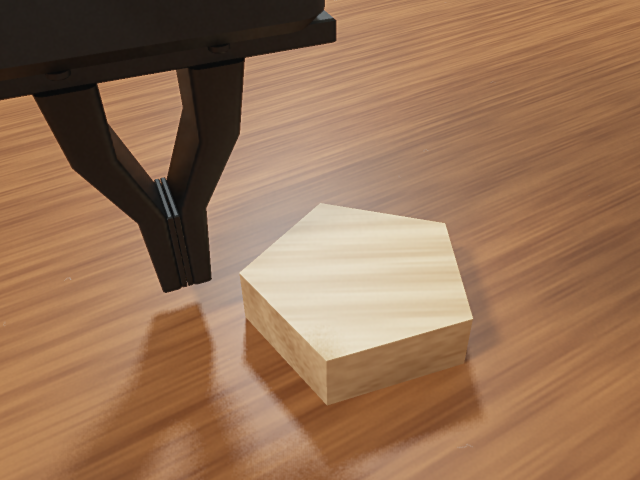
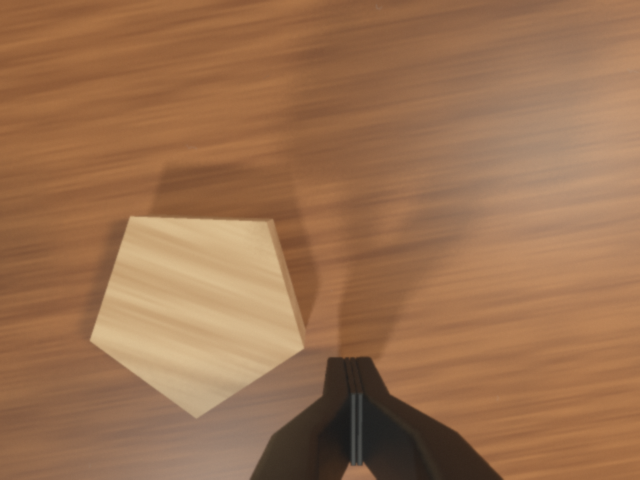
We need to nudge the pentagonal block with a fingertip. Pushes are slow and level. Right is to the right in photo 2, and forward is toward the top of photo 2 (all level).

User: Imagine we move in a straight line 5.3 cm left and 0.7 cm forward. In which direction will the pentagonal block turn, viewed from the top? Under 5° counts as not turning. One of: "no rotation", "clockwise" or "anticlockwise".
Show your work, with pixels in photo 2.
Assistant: The push goes from (349, 387) to (185, 368).
In photo 2, it goes mostly left.
The center of mass is at (205, 303). Projected to the push's height, it's at (201, 307).
The push's line passes below the center of mass.
Pushing left, below the center of mass, turns it clockwise.
Answer: clockwise
